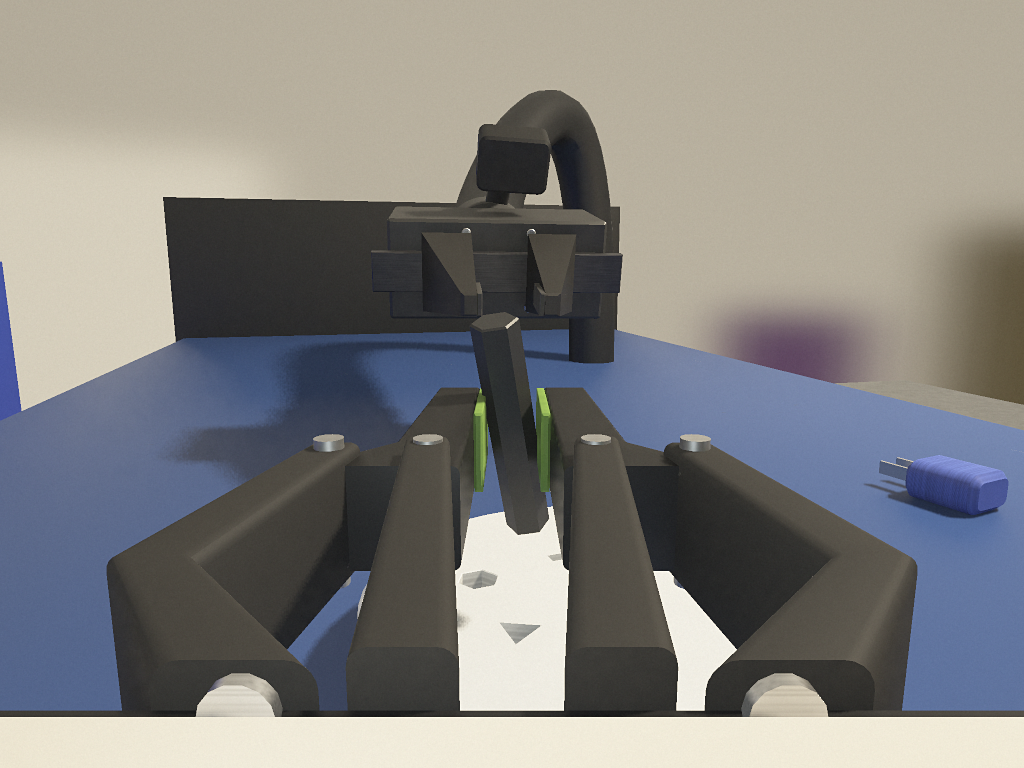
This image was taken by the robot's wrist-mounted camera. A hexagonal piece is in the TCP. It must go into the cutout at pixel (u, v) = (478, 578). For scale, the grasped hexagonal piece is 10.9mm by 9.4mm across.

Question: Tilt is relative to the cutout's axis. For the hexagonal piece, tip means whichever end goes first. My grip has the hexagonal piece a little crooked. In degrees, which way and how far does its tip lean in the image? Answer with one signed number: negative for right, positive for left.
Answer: -9°

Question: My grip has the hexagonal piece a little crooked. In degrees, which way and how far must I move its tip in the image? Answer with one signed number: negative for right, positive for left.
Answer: 9°

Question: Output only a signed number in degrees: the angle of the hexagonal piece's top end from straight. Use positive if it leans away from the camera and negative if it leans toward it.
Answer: -17

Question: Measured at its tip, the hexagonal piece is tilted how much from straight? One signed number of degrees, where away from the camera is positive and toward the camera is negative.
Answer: +17°

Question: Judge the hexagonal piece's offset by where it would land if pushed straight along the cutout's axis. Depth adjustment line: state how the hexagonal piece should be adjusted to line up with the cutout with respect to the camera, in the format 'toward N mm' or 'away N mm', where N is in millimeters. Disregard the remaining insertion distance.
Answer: away 19.0 mm

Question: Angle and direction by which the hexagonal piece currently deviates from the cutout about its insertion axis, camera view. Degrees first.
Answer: 23° clockwise

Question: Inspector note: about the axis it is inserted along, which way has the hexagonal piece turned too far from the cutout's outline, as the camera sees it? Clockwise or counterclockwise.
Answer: clockwise

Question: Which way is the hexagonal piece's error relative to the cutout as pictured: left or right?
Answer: Right

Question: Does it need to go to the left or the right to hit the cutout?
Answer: left
